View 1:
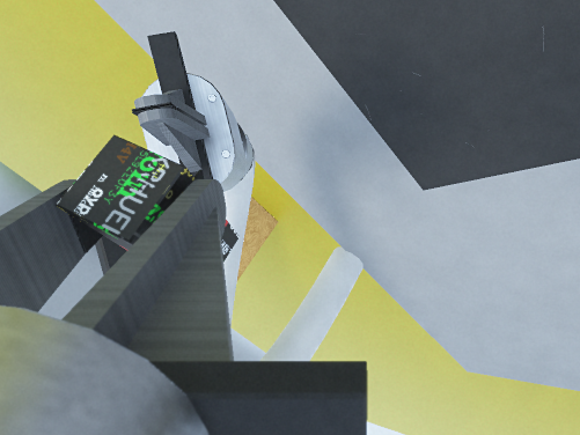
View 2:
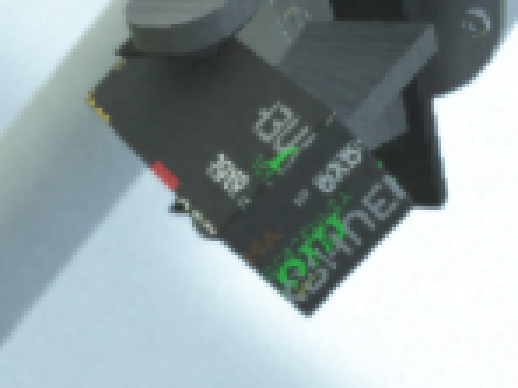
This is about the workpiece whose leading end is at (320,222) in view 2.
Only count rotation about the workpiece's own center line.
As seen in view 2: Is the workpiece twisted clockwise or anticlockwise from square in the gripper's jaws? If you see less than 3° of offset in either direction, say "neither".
Anticlockwise
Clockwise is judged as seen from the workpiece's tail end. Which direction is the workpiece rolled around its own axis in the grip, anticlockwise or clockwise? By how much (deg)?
25° clockwise
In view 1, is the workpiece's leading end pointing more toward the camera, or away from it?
Away
